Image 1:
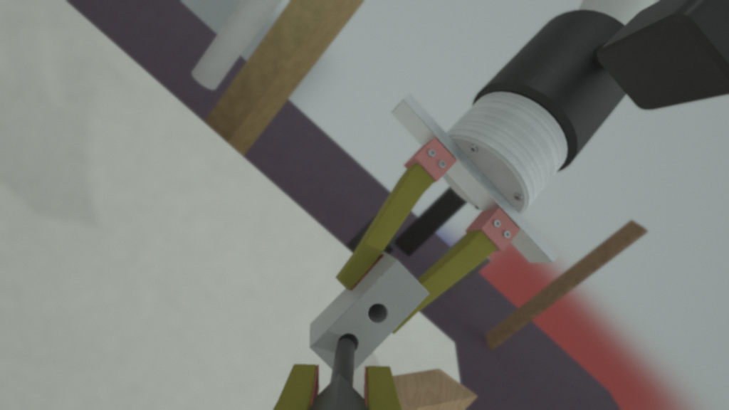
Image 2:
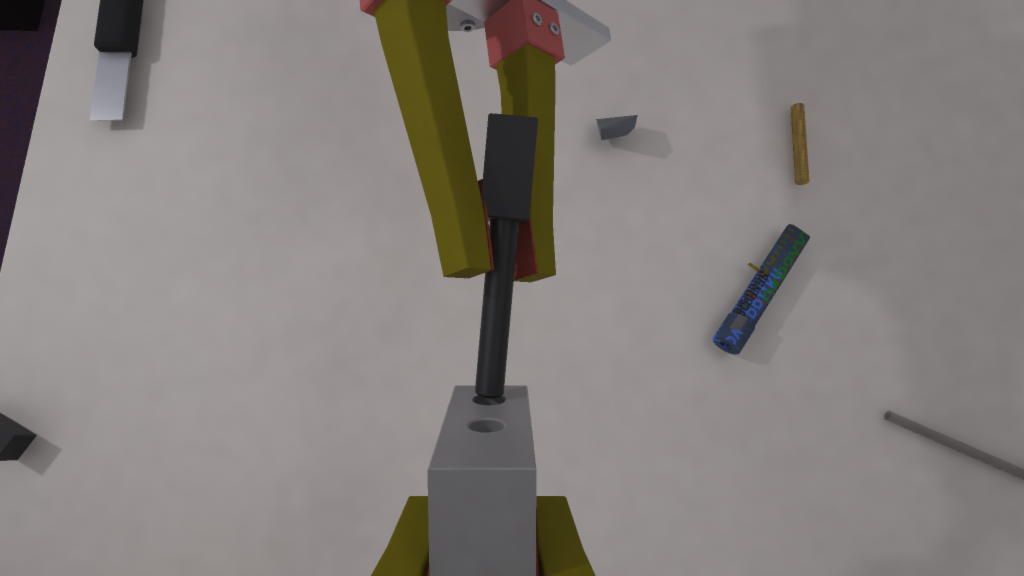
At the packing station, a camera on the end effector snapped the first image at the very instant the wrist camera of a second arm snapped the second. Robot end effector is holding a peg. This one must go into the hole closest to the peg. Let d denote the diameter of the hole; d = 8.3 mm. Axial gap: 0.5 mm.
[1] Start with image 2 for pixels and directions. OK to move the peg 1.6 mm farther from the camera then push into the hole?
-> Not yet. That move goes the wrong way. Swing the peg's back end 5 degrees left and 5 degrees closer to the camera, pivoting on its tip. Move the peg 1.6 mm closer to the camera. Then guide it straight in.
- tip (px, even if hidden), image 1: [345, 346]
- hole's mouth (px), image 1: [348, 343]
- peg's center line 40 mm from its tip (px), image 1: [340, 391]
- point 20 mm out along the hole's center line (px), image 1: [353, 362]
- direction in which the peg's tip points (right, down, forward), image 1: [0.00, 0.01, 1.00]
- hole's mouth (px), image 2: [489, 399]
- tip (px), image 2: [489, 395]
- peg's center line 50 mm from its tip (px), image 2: [505, 209]
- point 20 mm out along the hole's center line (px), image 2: [488, 325]
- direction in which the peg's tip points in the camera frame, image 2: [-0.09, 1.00, 0.04]
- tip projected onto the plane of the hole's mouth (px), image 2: [489, 397]
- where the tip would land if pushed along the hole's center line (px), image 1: [345, 346]
